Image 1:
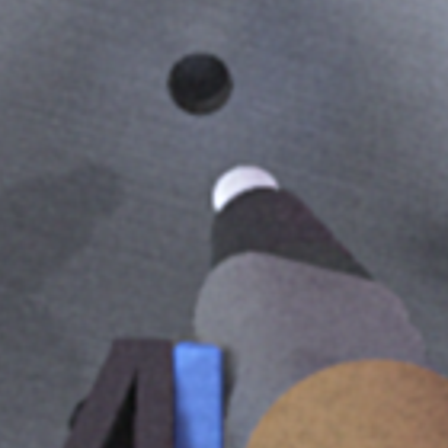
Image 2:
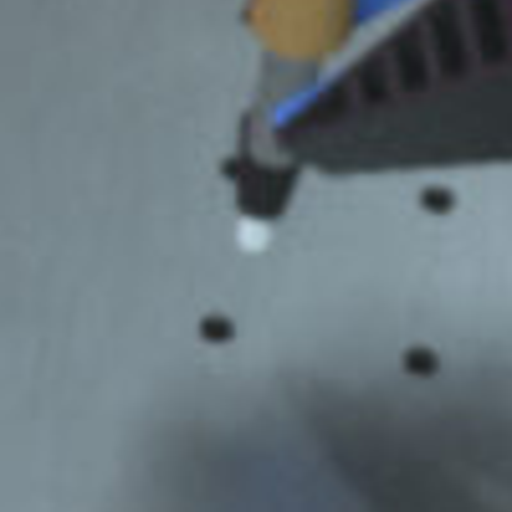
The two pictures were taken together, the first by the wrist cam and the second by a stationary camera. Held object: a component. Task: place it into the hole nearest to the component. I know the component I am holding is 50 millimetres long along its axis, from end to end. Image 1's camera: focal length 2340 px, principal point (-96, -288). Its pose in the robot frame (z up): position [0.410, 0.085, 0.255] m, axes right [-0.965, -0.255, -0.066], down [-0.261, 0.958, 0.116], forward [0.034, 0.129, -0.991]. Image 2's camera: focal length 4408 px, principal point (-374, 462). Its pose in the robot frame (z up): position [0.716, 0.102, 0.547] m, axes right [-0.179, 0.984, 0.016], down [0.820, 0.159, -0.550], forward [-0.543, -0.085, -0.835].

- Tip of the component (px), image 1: (246, 197)
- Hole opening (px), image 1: (200, 84)
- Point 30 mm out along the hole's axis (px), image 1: (231, 230)
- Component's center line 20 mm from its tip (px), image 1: (301, 323)
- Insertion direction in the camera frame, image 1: [0.07, -0.12, 0.99]
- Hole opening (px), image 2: (216, 329)
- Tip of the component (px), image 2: (252, 239)
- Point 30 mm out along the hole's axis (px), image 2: (249, 185)
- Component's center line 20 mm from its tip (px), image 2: (276, 130)
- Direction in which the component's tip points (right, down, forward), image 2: [-0.03, 0.61, 0.79]
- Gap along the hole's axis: 16.1 mm
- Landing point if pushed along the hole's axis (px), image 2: (235, 315)
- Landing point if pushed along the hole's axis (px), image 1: (227, 122)

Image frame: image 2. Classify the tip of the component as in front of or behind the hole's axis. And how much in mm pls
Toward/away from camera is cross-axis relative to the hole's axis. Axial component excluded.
2.7 mm behind

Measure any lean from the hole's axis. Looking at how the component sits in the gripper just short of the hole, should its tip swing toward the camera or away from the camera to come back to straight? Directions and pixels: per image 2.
Its tip should swing 4° away from the camera.

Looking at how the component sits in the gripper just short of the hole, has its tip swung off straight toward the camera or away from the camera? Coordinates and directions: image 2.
Its tip has swung 4° toward the camera.

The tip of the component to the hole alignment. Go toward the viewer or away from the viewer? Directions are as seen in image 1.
Toward

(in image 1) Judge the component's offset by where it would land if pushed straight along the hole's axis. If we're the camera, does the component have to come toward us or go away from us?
toward us

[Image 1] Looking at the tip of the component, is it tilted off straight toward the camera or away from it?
Toward

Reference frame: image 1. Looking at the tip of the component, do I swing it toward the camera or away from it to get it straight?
Away
